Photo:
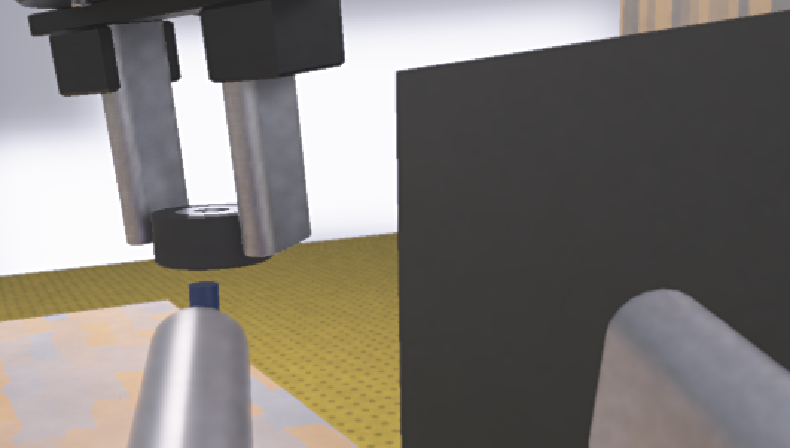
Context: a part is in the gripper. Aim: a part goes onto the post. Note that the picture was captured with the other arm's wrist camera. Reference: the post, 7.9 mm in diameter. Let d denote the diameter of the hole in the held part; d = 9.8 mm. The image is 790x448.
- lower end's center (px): (214, 259)
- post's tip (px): (203, 284)
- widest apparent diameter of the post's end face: 30 px
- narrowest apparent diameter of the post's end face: 6 px
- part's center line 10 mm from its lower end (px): (212, 222)
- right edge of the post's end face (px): (218, 283)
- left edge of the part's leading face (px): (154, 262)
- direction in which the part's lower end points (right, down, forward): [0.04, 0.99, 0.15]
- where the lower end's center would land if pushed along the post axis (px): (215, 280)
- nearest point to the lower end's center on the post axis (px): (202, 262)
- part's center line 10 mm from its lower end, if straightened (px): (212, 222)
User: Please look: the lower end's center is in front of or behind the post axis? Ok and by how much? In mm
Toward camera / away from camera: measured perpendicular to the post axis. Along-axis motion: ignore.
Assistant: 3.9 mm behind
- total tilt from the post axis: 0°
